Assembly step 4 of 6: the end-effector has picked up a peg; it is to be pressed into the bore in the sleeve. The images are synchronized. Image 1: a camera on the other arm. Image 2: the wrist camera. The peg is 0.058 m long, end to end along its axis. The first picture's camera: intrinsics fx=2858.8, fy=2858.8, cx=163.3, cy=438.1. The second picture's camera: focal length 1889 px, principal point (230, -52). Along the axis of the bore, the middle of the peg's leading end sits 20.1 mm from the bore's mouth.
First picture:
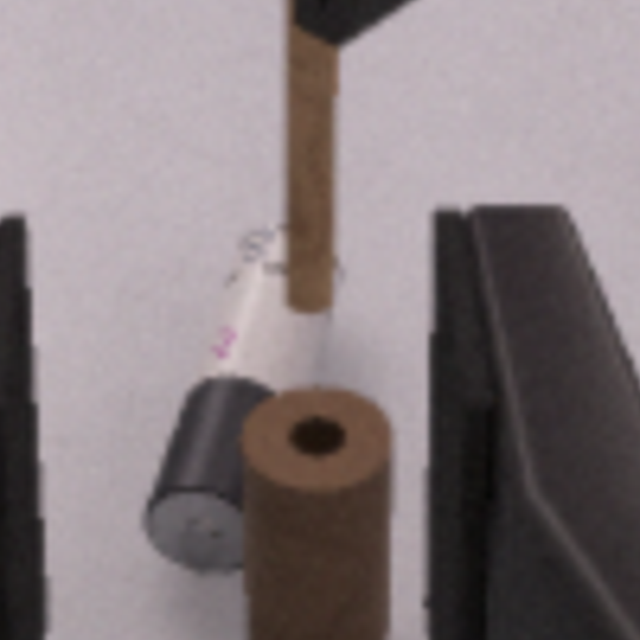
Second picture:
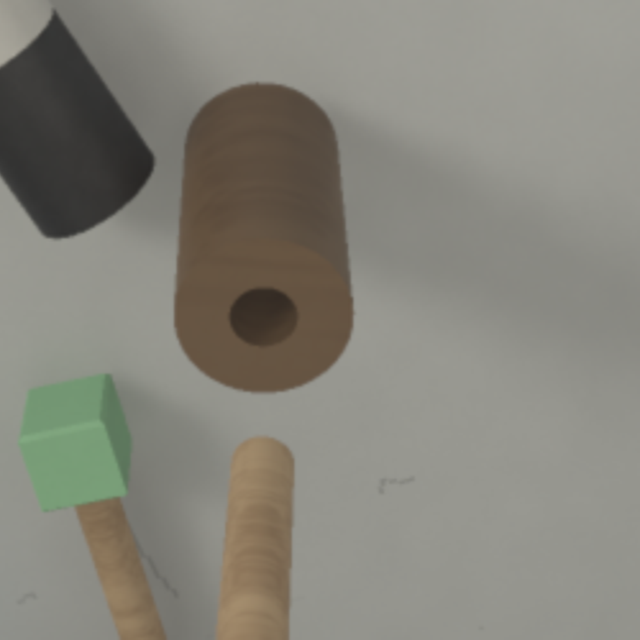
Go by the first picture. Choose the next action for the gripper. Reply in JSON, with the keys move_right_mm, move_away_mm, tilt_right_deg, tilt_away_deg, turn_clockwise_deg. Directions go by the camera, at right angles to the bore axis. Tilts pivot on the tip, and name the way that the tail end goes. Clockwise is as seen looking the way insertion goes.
{"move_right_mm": 1.0, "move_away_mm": 0.7, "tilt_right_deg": -1, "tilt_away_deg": -4, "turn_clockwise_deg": 0}
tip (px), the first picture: (308, 300)
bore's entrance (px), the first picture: (317, 436)
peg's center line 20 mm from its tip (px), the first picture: (310, 138)
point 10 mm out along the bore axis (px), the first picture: (317, 368)
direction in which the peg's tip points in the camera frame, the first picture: [0.02, 0.78, 0.63]
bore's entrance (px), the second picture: (263, 317)
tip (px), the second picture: (262, 463)
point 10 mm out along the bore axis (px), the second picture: (264, 380)
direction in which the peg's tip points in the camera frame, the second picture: [0.05, -0.31, 0.95]
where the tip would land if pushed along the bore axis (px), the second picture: (261, 328)
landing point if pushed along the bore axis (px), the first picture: (308, 441)
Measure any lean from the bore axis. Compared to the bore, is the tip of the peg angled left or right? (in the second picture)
Right.
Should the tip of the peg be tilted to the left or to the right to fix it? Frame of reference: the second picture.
The tip should be tilted to the left.
